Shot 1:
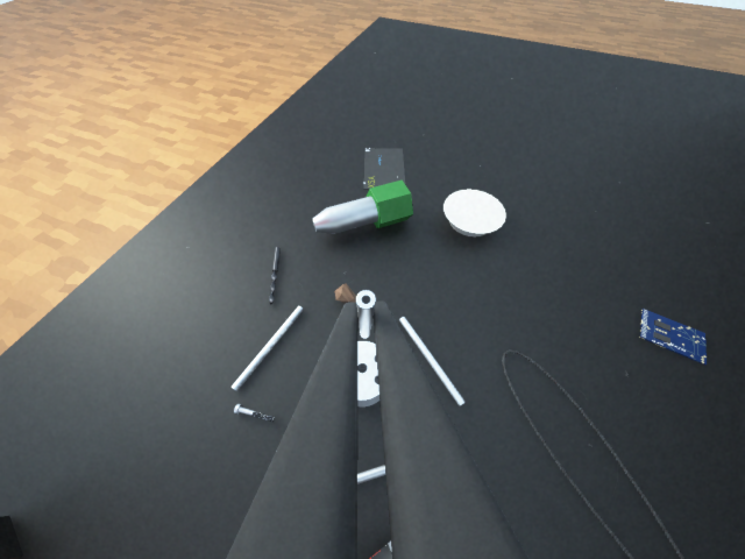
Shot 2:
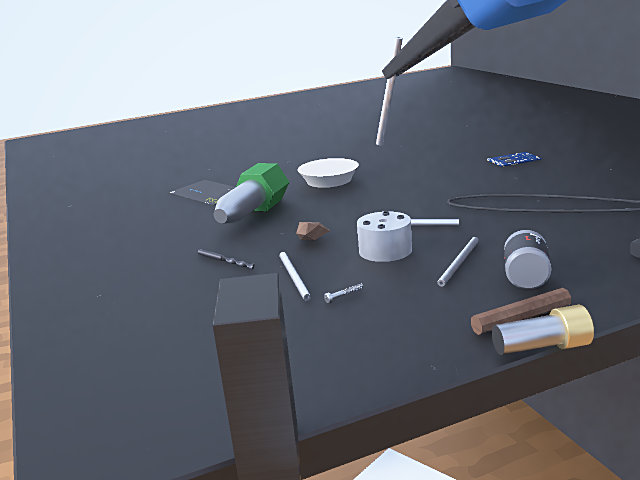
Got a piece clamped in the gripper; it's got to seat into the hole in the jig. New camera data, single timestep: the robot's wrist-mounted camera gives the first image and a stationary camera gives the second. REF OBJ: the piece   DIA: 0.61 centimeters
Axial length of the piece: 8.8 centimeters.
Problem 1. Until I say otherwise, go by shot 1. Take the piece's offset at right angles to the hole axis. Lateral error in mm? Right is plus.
3 mm

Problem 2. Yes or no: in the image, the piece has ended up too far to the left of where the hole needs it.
No

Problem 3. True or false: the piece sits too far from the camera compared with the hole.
True

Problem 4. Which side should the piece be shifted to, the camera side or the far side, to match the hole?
The camera side, 2 mm.

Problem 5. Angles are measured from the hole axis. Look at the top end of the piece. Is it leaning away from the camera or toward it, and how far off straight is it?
Toward the camera, 16 degrees
